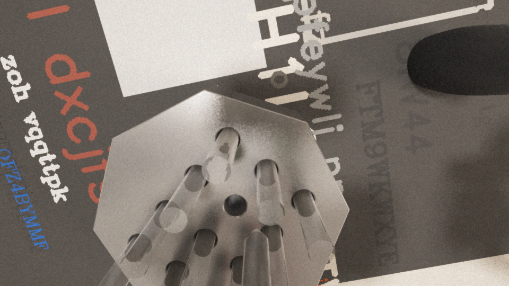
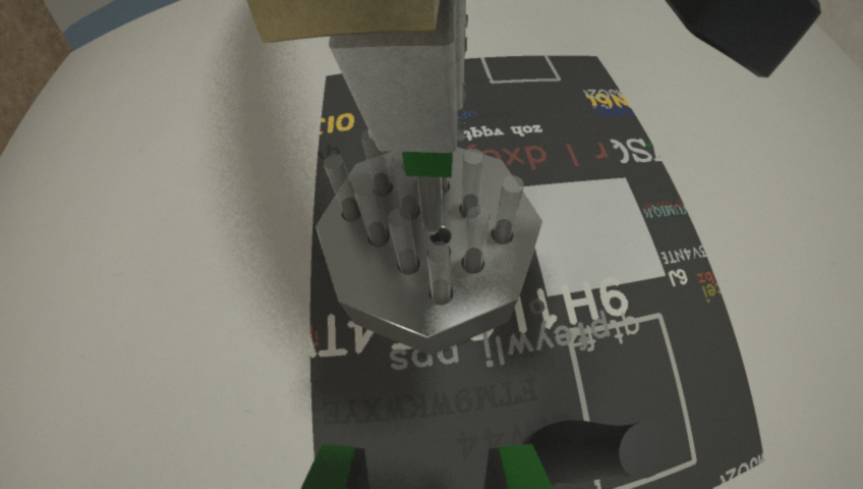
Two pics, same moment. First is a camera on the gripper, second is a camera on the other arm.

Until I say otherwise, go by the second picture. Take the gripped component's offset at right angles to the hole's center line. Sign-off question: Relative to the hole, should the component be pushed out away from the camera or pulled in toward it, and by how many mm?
Out away from the camera, 9 mm
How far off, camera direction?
9 mm too close to the camera.
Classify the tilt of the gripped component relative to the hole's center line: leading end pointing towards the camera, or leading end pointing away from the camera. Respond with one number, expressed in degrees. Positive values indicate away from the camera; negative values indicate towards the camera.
0
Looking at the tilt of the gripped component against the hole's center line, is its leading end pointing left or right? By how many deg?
0 deg
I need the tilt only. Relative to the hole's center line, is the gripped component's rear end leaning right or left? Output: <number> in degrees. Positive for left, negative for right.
0
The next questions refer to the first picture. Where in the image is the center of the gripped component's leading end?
[256, 231]
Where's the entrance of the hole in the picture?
[235, 206]
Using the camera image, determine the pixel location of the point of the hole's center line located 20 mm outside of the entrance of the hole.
[232, 227]
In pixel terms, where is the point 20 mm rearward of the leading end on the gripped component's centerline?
[256, 260]
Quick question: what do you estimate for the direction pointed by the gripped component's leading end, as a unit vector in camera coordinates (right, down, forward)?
[0.00, -0.24, 0.97]
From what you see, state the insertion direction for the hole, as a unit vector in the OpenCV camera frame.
[0.00, -0.24, 0.97]
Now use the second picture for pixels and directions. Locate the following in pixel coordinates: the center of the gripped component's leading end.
[433, 232]
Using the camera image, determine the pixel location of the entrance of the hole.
[440, 235]
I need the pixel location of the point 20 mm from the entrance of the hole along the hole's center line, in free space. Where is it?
[439, 213]
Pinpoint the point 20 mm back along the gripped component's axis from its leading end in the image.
[431, 207]
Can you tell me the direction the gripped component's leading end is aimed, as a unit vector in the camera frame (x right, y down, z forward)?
[0.05, 0.48, 0.87]
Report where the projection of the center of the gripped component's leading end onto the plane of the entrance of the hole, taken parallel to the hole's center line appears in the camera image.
[434, 252]
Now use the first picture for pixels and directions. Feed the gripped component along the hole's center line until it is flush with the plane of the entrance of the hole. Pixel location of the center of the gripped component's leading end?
[256, 210]
